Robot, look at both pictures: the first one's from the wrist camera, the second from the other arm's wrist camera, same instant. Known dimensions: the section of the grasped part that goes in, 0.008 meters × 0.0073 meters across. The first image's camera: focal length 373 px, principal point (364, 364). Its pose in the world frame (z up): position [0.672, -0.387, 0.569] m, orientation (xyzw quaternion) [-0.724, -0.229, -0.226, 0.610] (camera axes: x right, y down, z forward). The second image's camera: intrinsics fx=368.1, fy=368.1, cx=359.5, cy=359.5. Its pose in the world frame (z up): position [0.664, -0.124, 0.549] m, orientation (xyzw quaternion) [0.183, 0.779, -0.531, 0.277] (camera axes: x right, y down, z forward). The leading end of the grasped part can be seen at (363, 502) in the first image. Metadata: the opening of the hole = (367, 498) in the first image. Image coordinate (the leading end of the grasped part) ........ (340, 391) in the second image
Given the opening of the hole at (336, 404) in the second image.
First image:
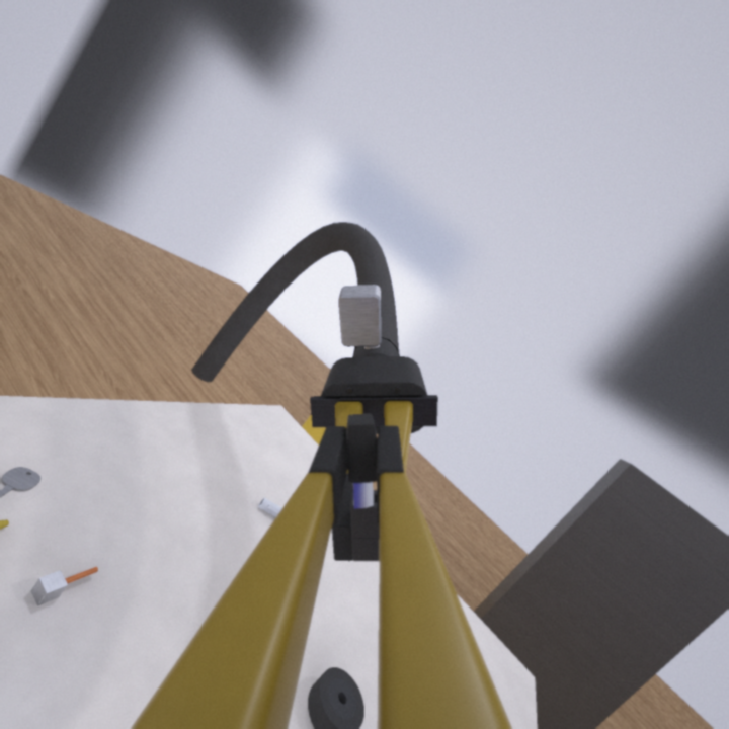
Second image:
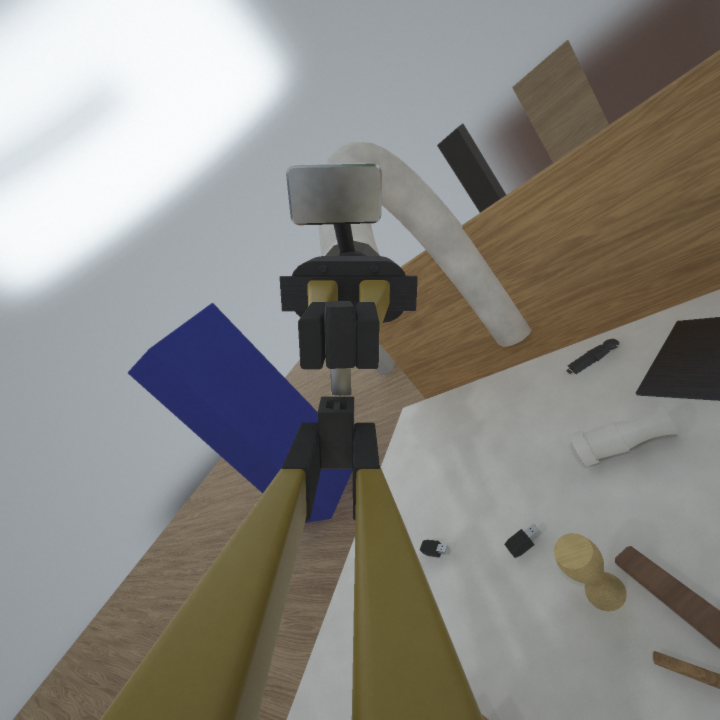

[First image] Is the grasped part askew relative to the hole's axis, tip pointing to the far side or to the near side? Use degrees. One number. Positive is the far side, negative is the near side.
+0.7

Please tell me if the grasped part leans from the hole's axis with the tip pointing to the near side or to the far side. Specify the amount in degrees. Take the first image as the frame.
Far side, 0.7 degrees
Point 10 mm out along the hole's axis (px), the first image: (366, 475)
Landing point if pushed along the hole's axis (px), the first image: (363, 507)
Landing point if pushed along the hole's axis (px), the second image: (340, 396)
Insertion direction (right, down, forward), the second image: [0.00, 0.94, 0.33]

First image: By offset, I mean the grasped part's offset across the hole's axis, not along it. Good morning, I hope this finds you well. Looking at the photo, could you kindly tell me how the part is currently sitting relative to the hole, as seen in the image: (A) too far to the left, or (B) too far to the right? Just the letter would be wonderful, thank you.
A
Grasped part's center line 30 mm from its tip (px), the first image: (361, 429)
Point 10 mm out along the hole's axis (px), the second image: (336, 379)
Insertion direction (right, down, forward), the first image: [0.03, 0.98, 0.19]
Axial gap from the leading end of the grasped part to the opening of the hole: 2.1 mm
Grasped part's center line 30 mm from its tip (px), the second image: (339, 315)

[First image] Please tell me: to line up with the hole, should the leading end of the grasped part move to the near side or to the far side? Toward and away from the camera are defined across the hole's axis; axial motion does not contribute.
Far side

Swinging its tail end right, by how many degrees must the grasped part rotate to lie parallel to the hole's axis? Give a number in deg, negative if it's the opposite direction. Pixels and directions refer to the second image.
0.0

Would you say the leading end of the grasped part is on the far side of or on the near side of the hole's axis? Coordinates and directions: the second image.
Far side
